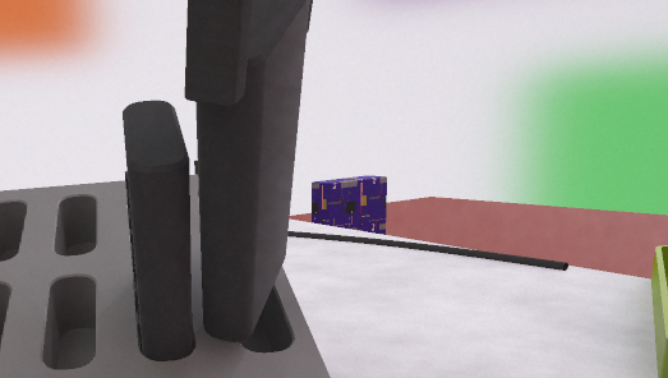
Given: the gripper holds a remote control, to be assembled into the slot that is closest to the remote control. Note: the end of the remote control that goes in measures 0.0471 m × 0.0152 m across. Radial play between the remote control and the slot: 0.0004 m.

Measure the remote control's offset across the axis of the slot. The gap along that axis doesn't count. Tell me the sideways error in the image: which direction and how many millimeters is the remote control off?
Left, 2.5 mm
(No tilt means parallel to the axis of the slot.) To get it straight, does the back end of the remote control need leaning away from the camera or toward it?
Away from the camera
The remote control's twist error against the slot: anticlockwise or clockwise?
The twist error is clockwise.
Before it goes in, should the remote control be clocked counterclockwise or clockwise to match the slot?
counterclockwise
